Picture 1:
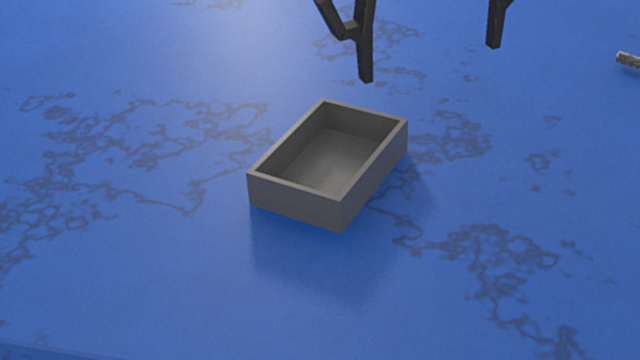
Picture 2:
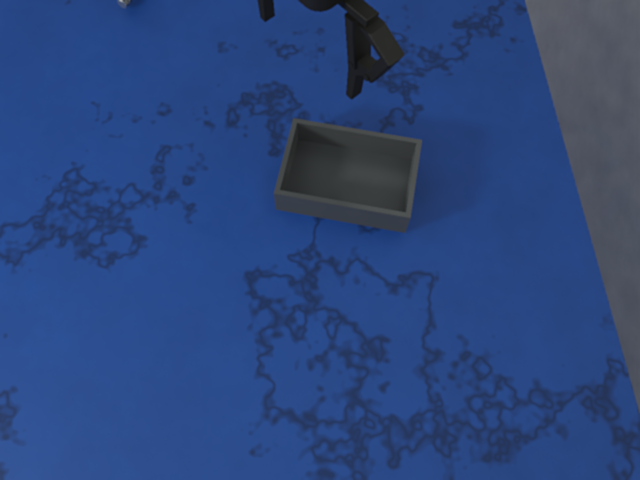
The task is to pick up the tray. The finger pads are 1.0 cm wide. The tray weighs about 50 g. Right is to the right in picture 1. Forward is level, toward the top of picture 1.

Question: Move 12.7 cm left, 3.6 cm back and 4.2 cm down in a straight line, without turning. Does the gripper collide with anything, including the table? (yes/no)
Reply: no
